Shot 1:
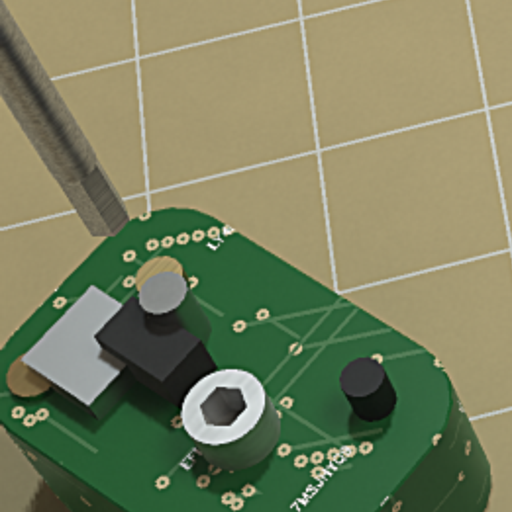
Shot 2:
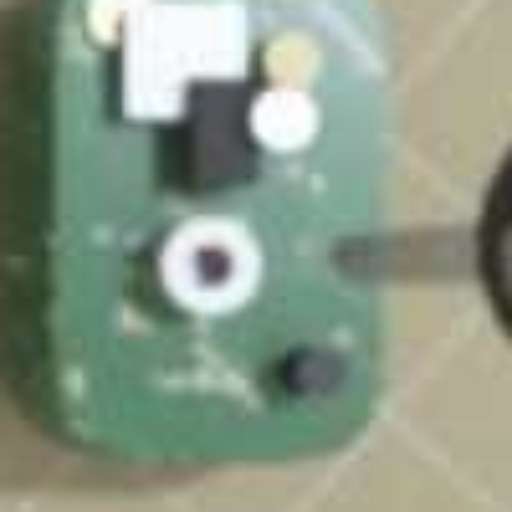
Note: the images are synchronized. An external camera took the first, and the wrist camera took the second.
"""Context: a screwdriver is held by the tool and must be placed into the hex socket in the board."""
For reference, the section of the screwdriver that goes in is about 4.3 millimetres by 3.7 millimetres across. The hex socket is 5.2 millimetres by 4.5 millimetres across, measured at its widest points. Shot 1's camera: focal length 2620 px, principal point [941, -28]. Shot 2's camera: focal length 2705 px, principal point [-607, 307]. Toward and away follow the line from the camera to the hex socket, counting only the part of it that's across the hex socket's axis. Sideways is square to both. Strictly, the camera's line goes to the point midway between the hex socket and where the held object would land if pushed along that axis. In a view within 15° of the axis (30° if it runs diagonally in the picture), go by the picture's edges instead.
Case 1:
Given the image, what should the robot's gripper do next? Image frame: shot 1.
It's lined up and straight, so guide it straight in.
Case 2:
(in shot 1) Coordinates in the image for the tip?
[109, 220]
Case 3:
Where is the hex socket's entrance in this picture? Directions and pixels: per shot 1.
[223, 406]
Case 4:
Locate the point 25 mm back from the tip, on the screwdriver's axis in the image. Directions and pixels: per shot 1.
[14, 69]
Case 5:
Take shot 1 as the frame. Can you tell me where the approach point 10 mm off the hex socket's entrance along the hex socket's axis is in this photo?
[194, 361]
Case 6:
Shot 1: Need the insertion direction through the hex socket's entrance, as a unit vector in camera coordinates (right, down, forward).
[0.07, 0.60, 0.80]
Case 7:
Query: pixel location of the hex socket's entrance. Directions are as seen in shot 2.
[211, 265]
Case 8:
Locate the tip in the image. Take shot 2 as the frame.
[353, 259]
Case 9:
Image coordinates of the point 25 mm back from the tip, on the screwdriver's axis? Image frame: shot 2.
[477, 252]
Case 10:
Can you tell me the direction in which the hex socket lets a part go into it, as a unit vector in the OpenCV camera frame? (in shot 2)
[0.00, 0.00, 1.00]
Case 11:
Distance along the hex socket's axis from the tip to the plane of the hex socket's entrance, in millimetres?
37.2 mm
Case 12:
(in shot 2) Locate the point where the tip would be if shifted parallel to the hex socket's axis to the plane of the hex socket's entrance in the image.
[213, 265]
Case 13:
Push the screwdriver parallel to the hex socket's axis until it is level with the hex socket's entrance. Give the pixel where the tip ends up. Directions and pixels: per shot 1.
[224, 405]
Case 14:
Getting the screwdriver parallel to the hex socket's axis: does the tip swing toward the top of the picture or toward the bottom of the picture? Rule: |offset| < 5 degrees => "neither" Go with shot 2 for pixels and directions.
neither
